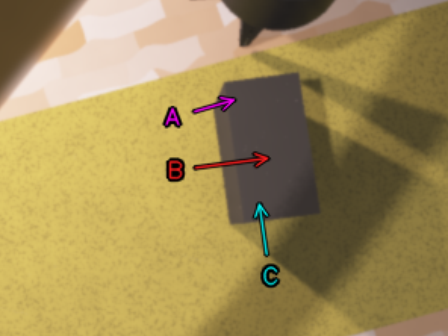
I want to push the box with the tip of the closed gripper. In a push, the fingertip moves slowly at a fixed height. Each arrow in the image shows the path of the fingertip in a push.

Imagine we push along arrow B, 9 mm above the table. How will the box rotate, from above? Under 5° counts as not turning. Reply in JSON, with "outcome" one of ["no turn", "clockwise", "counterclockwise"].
{"outcome": "no turn"}
